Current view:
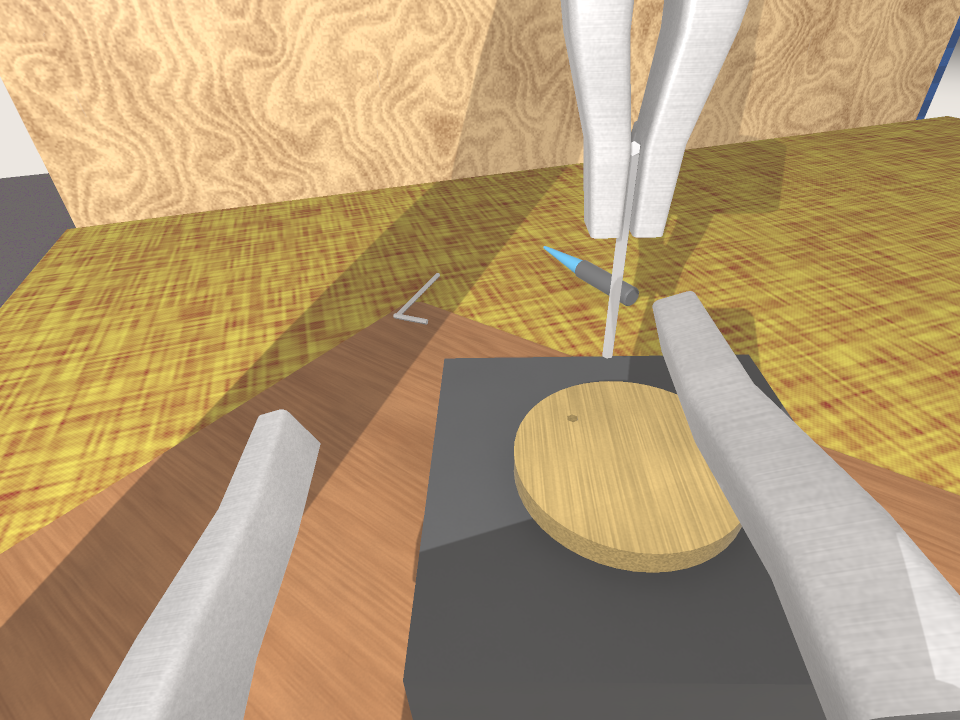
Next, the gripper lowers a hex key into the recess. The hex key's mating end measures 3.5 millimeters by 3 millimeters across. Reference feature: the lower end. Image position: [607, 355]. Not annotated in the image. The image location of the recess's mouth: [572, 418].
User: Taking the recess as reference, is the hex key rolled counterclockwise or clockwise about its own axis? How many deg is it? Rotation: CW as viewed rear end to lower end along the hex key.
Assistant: Can't tell exactly from this view: probably between 23 degrees clockwise and 13 degrees counterclockwise. A closer look or another angle would help.
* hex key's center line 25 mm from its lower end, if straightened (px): [616, 285]
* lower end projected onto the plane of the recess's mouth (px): [598, 424]
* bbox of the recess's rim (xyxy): [567, 414, 577, 422]

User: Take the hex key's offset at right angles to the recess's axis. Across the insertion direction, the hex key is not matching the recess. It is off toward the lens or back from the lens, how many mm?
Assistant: Toward the lens, 1.5 mm.
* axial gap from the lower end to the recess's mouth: 29.5 mm

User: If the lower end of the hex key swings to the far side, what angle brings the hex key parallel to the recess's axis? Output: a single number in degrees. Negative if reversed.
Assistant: 0
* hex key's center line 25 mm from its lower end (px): [616, 285]
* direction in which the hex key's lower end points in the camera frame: [0.04, 0.81, 0.59]

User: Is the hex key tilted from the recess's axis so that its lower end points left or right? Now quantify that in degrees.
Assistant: 0 degrees
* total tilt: 0 degrees
